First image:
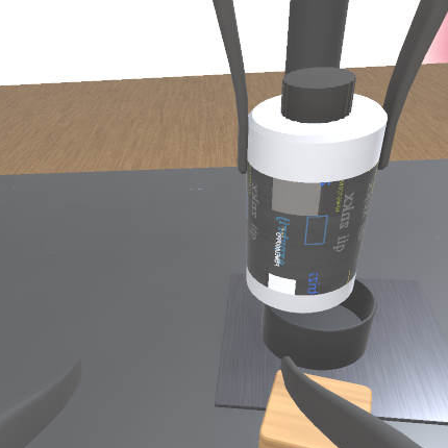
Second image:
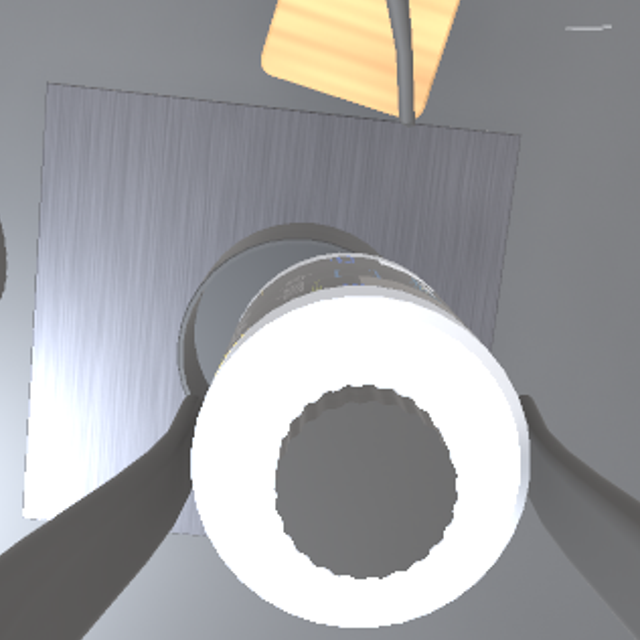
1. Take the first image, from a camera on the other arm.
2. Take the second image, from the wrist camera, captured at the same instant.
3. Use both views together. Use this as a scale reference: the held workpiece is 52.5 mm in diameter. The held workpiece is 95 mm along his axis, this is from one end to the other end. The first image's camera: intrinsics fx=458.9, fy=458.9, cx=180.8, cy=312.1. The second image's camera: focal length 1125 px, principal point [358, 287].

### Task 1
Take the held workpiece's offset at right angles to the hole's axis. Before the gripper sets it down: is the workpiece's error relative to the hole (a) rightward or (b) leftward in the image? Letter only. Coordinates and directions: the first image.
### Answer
b

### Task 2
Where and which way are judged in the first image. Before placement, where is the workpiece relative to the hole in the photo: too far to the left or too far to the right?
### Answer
It's too far to the left.

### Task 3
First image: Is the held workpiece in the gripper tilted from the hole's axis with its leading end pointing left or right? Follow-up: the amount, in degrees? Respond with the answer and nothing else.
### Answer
0.7° right
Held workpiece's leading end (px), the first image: [298, 281]
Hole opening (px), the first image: [318, 296]
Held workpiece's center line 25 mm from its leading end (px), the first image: [302, 239]
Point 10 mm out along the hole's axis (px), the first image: [321, 280]
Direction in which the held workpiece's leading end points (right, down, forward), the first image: [0.09, 0.74, 0.67]
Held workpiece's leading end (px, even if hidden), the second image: [346, 367]
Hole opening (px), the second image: [297, 357]
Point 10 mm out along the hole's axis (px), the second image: [295, 368]
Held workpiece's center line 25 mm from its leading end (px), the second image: [349, 389]
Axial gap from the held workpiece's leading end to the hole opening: 10 mm
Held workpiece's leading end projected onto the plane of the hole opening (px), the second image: [346, 356]
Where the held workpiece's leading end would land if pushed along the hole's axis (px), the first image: [296, 296]

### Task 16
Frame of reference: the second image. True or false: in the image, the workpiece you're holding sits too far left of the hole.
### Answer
False

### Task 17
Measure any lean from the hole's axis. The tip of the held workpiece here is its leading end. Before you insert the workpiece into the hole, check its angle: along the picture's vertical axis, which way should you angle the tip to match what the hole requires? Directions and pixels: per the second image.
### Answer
Up
